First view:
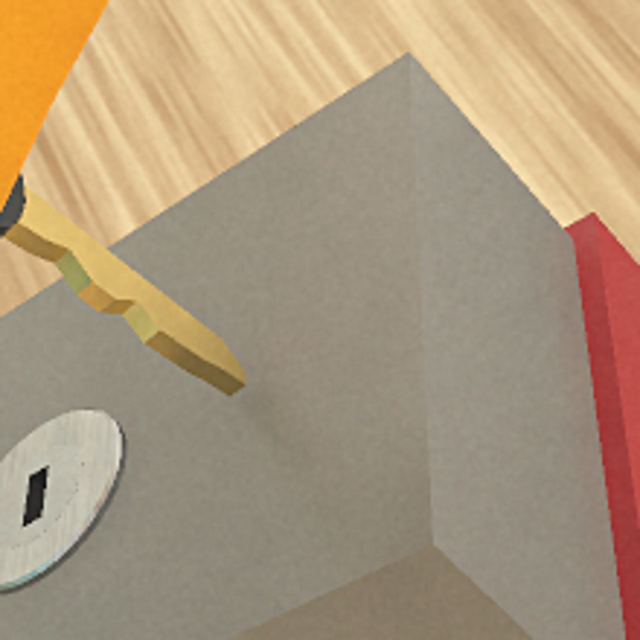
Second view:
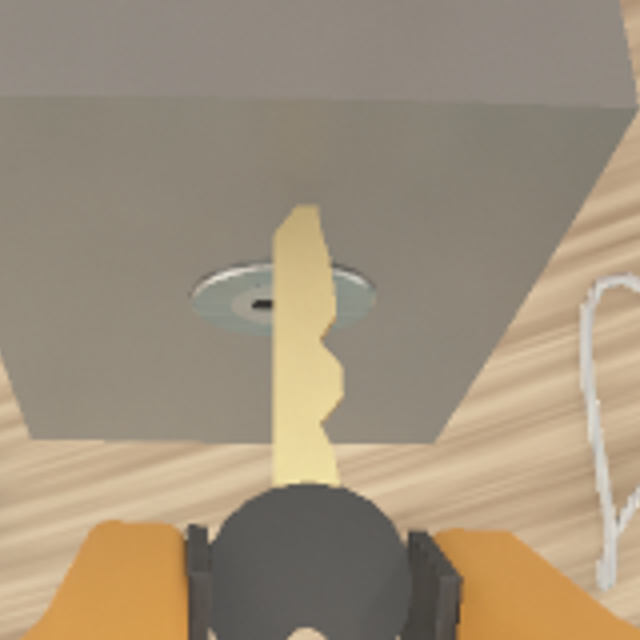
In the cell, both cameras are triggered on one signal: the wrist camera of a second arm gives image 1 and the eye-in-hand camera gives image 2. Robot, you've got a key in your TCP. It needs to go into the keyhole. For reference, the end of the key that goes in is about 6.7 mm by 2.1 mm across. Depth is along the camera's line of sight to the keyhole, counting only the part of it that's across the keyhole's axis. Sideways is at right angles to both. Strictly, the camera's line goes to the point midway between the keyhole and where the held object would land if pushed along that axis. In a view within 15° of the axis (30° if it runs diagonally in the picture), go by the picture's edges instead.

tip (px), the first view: [237, 384]
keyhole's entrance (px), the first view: [35, 496]
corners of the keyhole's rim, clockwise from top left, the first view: [29, 476], [49, 464], [42, 517], [22, 528]
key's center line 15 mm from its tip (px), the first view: [122, 295]
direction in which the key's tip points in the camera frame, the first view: [0.76, 0.49, 0.42]
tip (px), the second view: [307, 209]
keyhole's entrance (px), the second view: [283, 304]
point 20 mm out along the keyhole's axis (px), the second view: [285, 465]
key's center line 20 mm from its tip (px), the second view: [308, 401]
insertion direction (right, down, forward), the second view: [0.04, -0.91, 0.42]
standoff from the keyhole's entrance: 0.2 mm
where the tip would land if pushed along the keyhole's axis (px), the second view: [307, 207]
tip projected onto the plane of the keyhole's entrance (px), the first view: [238, 385]

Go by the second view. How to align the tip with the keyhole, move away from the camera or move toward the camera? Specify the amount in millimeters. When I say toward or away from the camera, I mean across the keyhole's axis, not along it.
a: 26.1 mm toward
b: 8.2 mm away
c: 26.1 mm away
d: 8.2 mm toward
c

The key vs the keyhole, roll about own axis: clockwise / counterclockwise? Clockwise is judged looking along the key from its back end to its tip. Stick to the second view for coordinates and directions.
counterclockwise

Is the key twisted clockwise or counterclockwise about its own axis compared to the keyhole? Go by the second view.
counterclockwise

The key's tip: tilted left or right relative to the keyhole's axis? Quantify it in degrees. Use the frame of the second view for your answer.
1° right

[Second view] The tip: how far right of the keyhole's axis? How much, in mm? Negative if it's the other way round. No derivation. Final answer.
+2.9

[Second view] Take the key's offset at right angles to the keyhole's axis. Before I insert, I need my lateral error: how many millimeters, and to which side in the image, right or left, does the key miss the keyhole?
2.9 mm, right

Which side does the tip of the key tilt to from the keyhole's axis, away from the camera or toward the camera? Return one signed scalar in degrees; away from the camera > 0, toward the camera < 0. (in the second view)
-6

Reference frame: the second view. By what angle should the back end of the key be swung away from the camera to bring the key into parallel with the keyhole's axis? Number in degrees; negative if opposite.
-6
